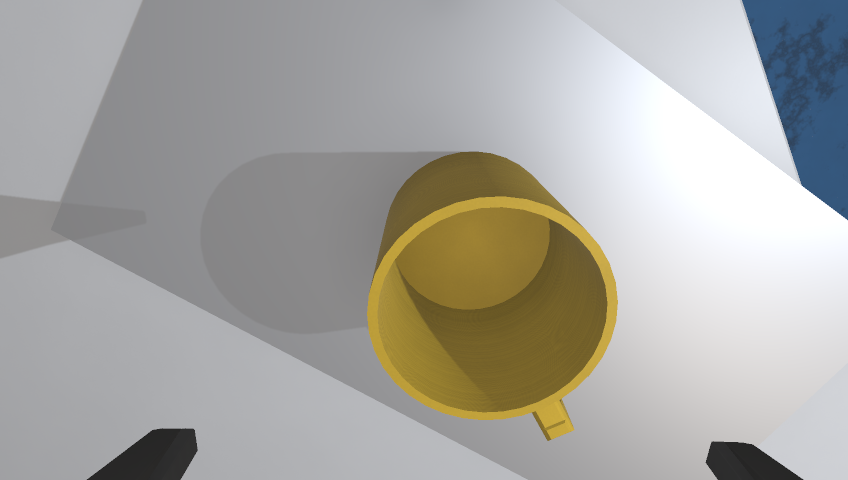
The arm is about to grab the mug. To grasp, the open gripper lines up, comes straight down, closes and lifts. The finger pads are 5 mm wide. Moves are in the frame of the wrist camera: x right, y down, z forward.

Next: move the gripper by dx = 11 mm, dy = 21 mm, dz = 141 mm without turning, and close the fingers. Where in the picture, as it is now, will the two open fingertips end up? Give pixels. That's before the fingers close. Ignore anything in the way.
(364, 359) and (553, 364)

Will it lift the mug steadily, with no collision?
Yes.
